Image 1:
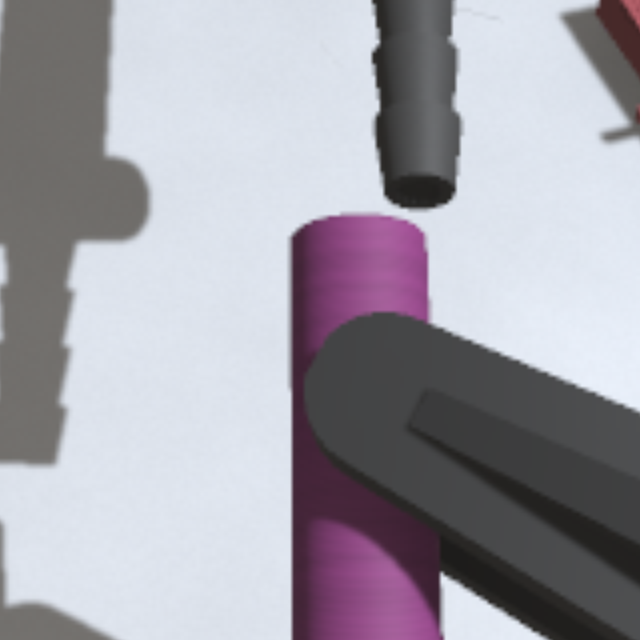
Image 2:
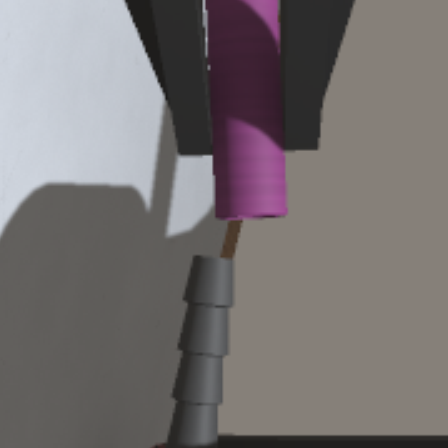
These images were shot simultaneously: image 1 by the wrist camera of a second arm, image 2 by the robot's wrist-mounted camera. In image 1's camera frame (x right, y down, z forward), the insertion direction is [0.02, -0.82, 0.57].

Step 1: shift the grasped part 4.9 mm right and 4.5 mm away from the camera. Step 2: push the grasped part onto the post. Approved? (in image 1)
No. Tilt the grasped part's rear end 9 degrees toward the camera, pivoting on its leading end. Then make that move, and slide it straight on.
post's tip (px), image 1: [419, 192]
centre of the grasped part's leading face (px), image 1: [357, 236]
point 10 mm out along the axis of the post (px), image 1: [423, 303]
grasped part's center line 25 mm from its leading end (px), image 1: [365, 569]
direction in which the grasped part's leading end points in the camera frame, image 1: [0.00, -0.90, 0.43]
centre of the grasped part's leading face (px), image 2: [251, 217]
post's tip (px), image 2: [213, 257]
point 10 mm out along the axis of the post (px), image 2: [221, 187]
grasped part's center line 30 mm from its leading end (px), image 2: [241, 13]
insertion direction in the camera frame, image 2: [-0.12, 0.99, -0.02]
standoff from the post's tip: 6.5 mm
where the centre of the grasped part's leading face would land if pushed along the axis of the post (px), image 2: [246, 261]
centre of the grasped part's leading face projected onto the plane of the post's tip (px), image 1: [357, 164]
